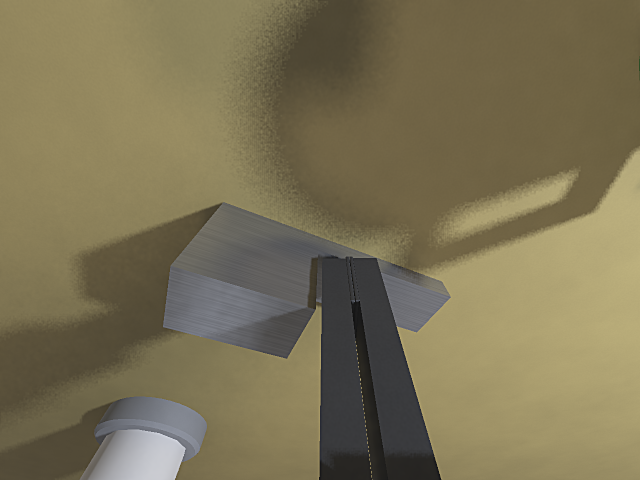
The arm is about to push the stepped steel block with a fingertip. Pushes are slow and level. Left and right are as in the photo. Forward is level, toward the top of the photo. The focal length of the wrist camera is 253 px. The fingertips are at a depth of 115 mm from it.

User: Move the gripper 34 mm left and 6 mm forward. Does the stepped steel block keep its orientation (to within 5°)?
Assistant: No

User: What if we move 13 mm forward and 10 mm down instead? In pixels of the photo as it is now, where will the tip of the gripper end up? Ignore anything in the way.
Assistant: (348, 240)
